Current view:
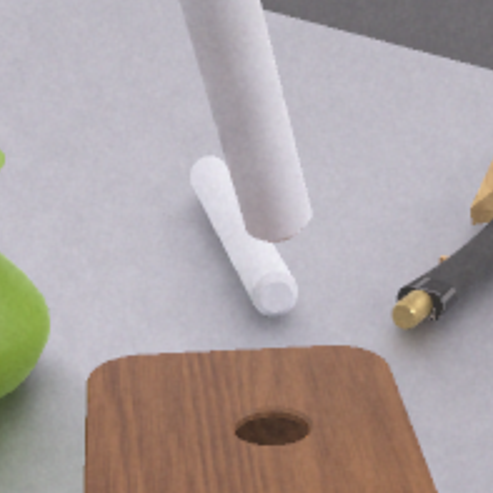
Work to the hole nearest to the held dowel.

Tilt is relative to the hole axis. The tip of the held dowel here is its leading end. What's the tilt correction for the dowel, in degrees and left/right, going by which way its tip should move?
13° left
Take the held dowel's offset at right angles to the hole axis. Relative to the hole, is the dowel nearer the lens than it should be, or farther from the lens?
Farther
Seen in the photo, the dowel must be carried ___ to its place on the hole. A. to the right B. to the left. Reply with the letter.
B
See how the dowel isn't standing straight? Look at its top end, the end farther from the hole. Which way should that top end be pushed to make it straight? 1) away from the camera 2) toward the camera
1
